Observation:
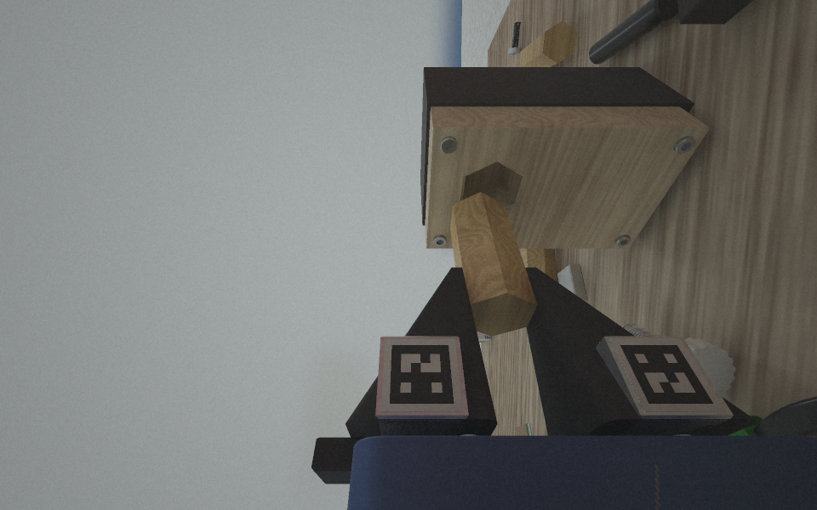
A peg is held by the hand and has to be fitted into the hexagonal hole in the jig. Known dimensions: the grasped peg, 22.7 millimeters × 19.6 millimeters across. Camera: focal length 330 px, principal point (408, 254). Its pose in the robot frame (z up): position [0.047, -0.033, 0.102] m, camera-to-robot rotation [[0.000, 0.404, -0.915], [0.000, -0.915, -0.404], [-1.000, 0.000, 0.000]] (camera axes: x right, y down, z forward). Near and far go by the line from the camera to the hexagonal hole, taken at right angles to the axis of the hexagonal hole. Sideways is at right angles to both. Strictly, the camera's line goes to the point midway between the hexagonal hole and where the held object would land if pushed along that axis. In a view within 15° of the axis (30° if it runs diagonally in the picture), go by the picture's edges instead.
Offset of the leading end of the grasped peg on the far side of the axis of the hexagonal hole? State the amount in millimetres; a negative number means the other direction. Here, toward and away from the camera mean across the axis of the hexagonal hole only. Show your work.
Leading end at (476, 215), hexagonal hole at (491, 191)
Gap along the axis ≈ 2.1 mm
Pushed straight in, it lands at (475, 212)
Its miss has a component of 15.5 px away from the camera
Scale that way ≈ 2.03 px/mm
Offset = 15.5 / 2.03 = 7.6 mm
Final answer: 7.6

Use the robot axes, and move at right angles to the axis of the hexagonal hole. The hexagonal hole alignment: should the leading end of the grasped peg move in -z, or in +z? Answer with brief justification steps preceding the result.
Move right ≈ 7.8 mm, along [0.13, 0.33, -0.94]
Move away from the camera ≈ -7.6 mm, along [-0.35, -0.87, -0.35]
z: 7.8 × -0.94 + -7.6 × -0.35 = -4.7 mm
Final answer: -z

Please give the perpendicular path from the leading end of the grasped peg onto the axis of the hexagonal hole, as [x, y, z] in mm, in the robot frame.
[3.7, 9.2, -4.7]

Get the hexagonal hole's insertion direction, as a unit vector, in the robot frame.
[-0.93, 0.37, 0.00]

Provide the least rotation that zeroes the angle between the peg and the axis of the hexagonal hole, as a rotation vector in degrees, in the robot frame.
[0, 0, 0]

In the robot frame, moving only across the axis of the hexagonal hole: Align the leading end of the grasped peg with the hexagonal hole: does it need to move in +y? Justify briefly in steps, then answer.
Move right ≈ 7.8 mm, along [0.13, 0.33, -0.94]
Move away from the camera ≈ -7.6 mm, along [-0.35, -0.87, -0.35]
y: 7.8 × 0.33 + -7.6 × -0.87 = 9.2 mm
Final answer: Yes
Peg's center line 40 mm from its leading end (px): (494, 297)
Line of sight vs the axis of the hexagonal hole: 37°
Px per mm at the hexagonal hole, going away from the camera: 2.1
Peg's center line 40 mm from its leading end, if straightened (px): (494, 297)
